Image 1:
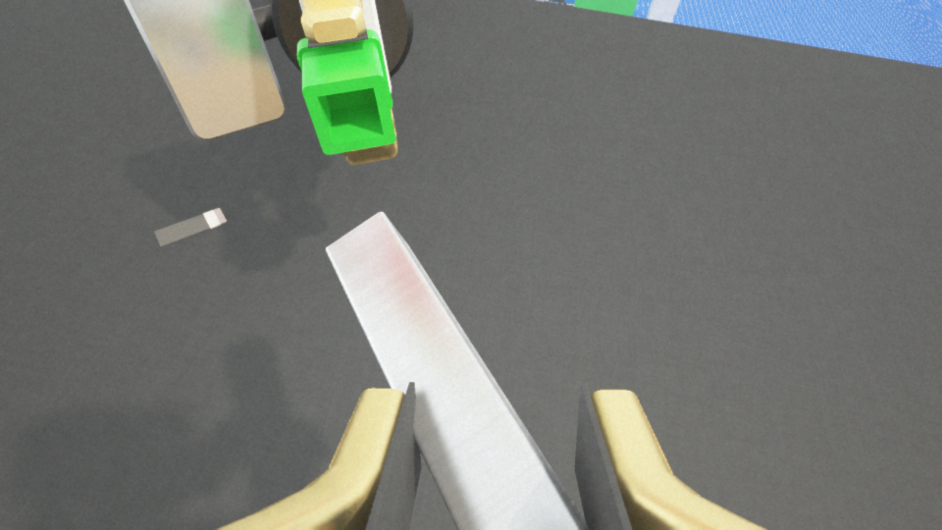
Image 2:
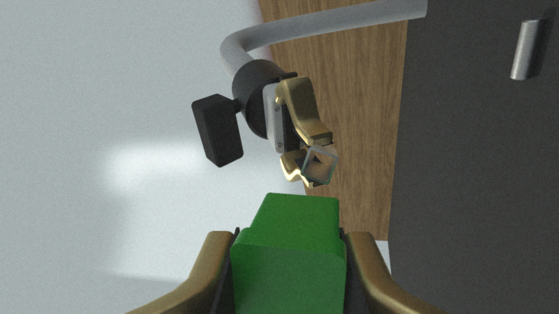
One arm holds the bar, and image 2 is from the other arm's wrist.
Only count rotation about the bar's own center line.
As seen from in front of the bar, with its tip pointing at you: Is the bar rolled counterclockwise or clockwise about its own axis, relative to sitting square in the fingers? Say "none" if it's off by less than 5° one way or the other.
Clockwise
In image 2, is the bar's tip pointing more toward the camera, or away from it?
Toward
